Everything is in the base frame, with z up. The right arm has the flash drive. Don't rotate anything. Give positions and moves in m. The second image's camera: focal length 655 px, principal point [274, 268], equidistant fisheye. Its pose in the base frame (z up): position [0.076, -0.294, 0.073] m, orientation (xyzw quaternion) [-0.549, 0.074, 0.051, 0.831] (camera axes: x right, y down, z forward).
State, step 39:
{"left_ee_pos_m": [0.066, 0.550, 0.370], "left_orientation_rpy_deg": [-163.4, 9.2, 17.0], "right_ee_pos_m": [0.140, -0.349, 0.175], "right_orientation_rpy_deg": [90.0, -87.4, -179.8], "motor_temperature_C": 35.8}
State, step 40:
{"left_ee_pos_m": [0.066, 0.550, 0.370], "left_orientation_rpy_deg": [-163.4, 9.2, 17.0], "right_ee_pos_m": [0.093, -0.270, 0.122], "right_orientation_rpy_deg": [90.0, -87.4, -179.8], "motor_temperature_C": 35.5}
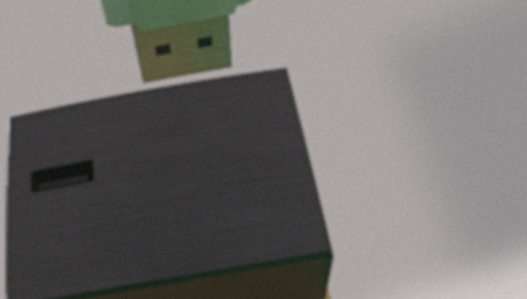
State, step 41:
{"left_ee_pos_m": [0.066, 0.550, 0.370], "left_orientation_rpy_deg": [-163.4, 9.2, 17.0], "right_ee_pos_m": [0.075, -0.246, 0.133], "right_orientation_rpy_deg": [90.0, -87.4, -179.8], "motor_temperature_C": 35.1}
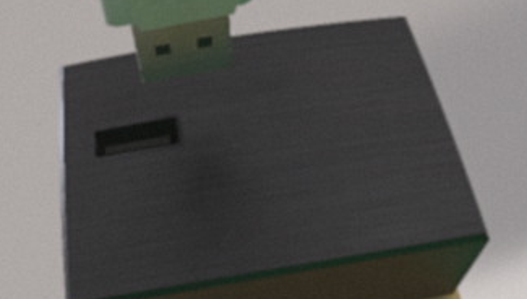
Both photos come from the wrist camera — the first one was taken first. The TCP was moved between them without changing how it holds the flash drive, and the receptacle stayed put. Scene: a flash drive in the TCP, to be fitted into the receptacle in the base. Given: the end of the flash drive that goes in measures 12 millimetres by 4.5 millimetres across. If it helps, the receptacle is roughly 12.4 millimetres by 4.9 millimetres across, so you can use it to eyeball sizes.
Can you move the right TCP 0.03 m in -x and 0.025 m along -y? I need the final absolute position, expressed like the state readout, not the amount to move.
[0.045, -0.271, 0.133]

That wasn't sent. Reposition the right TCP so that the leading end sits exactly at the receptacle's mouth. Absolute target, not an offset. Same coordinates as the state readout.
[0.066, -0.235, 0.131]

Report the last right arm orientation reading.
[90.0, -87.4, -179.8]
